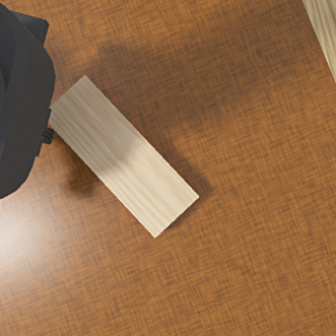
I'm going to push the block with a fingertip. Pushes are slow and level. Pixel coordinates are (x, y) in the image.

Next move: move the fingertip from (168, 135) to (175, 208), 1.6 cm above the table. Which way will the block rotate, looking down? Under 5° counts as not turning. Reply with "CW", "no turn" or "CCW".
CW
